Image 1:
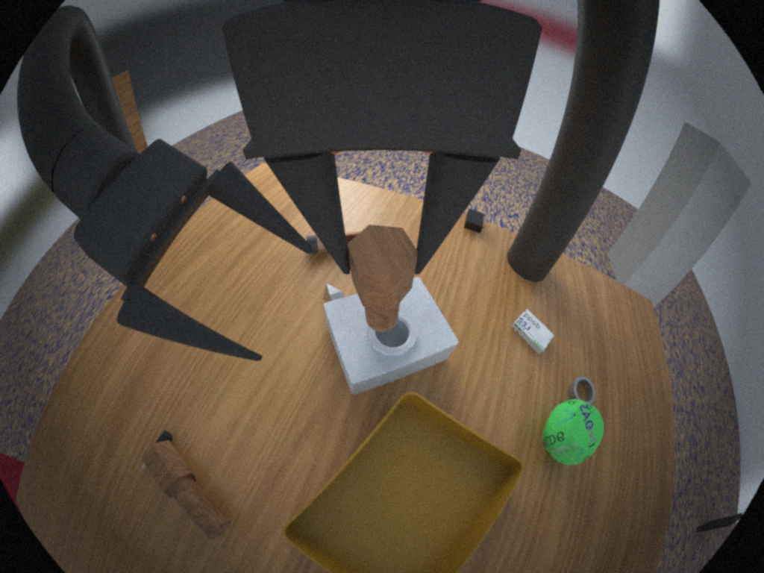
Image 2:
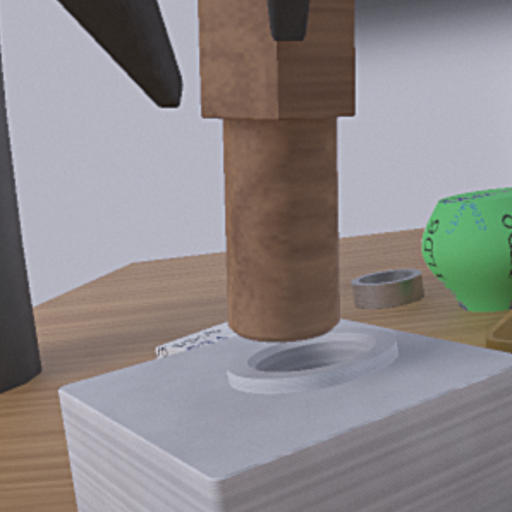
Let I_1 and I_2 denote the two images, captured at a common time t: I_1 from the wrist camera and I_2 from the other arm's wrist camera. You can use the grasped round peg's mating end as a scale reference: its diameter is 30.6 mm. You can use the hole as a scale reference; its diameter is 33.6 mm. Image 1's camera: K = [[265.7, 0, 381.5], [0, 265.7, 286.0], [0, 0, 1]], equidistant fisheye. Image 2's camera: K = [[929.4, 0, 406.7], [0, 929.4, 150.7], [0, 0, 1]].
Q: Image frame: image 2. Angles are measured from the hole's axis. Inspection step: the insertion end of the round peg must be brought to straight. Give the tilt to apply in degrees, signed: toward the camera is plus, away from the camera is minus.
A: 4°
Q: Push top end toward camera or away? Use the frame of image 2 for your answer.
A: away
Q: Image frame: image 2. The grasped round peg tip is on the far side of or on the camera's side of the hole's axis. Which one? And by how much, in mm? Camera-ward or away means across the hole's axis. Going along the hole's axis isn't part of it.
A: 11.9 mm to the camera's side
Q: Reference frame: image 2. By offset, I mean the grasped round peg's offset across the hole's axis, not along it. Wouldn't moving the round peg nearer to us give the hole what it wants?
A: No
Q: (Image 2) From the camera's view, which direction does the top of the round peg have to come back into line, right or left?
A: Left
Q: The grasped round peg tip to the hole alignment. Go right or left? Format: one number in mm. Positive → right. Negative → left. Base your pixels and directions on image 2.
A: 6.7
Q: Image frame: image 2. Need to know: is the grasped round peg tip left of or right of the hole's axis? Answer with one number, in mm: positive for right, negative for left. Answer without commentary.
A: -6.7
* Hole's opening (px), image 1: (392, 331)
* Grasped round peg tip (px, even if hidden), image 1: (381, 318)
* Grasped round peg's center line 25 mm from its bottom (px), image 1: (381, 305)
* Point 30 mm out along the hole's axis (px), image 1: (396, 314)
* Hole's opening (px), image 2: (312, 351)
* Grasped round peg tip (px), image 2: (284, 327)
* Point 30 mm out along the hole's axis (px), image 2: (297, 249)
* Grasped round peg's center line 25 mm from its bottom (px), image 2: (282, 238)
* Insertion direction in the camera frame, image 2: [0.14, 0.99, 0.06]
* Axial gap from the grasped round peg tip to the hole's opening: 10.9 mm
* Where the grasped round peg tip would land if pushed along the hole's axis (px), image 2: (290, 366)
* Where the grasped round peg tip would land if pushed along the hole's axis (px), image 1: (381, 323)
